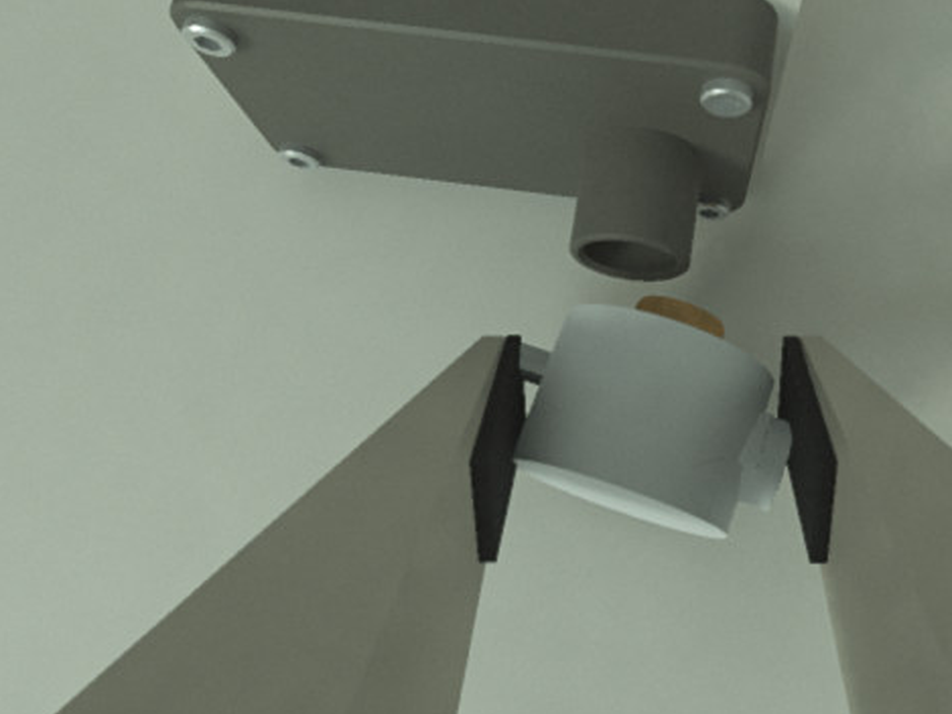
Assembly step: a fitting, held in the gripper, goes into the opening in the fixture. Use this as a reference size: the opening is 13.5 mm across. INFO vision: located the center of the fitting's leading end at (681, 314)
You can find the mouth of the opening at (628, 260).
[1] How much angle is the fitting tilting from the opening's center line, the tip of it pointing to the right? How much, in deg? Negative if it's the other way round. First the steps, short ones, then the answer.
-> Tip at (681, 314)
20 mm back along its center line: (635, 448)
If it were straight, that would be at (663, 454)
The difference has a component of 28.3 px to the left
At about 7.39 px/mm, that's 28.3 / 7.39 = 3.8 mm
Its back end leans asin(3.8 / 20) = 11° that way, so its tip points to the right
Final answer: 11
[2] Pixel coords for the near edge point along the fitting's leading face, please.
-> (684, 301)
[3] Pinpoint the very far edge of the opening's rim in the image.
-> (628, 276)
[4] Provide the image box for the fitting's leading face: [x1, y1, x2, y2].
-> [640, 295, 723, 333]
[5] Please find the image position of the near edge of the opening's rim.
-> (629, 243)
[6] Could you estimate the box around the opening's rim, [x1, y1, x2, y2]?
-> [582, 242, 675, 277]
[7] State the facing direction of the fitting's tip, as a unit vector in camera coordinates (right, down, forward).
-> [0.32, -0.91, 0.27]
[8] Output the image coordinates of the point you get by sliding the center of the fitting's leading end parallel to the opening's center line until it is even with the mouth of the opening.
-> (687, 268)
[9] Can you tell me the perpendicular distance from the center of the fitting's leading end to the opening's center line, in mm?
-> 8.5
